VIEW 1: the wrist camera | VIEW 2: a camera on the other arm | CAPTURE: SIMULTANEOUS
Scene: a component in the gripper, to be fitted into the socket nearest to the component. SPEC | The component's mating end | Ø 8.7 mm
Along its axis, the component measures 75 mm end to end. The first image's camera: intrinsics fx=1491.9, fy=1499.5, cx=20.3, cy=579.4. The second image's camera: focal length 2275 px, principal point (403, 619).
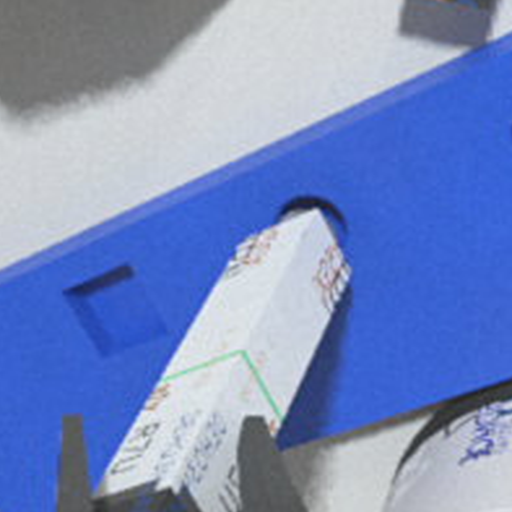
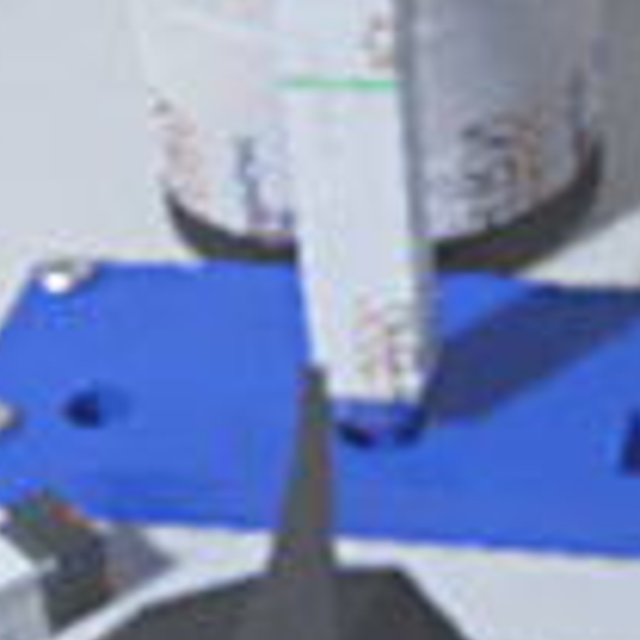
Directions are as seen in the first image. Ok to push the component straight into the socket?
Yes. It's lined up and straight, so slide it straight in.
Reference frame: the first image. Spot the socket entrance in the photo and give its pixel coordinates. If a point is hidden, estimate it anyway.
(309, 231)
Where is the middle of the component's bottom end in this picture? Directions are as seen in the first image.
(305, 238)
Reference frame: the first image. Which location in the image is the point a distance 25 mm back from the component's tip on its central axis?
(258, 328)
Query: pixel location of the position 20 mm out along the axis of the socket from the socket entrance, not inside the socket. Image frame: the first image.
(273, 301)
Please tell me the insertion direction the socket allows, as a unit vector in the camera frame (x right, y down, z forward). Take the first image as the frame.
[0.37, -0.61, 0.70]
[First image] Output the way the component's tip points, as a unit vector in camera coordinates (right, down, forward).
[0.37, -0.61, 0.70]
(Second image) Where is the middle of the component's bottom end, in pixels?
(382, 409)
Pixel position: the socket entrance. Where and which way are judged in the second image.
(382, 424)
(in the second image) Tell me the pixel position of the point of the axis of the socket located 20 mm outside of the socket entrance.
(367, 270)
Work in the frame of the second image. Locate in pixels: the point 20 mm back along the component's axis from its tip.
(367, 253)
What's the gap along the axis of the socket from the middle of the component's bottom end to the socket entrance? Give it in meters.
0.0021 m
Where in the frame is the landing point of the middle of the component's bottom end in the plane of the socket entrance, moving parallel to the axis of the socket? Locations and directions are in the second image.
(383, 424)
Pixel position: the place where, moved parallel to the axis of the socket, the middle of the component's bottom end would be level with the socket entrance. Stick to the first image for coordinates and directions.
(309, 231)
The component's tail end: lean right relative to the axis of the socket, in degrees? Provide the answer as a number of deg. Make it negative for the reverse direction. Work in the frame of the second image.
+0.2
